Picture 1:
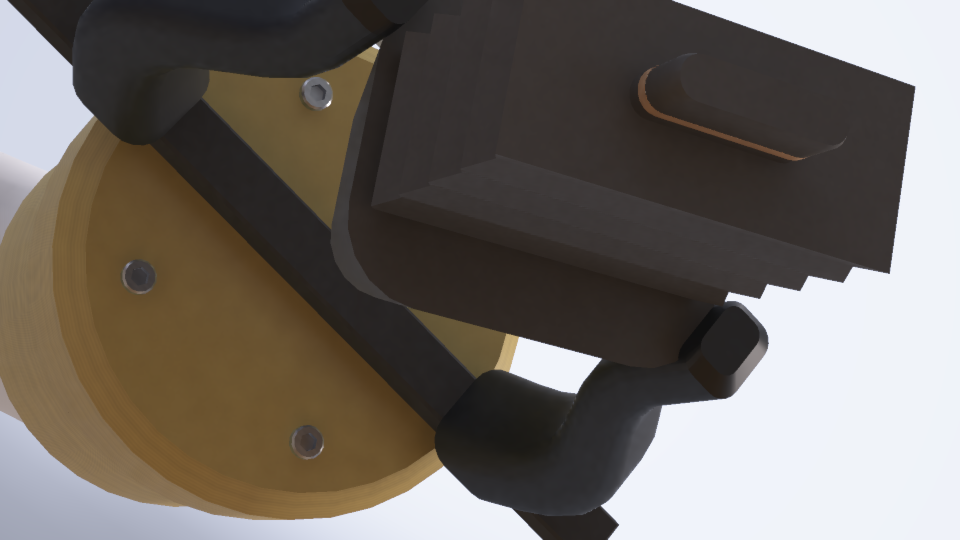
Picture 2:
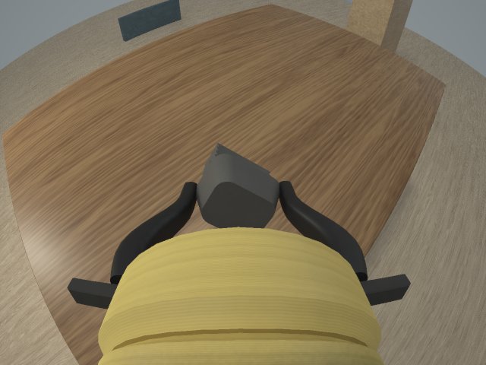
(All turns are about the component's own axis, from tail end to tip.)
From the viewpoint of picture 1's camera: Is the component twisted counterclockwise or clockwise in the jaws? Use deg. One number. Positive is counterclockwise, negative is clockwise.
31

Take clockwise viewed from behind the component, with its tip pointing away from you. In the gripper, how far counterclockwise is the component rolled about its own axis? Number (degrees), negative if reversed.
-31

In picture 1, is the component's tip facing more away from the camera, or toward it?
Toward

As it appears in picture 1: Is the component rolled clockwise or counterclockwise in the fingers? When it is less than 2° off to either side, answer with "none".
Counterclockwise
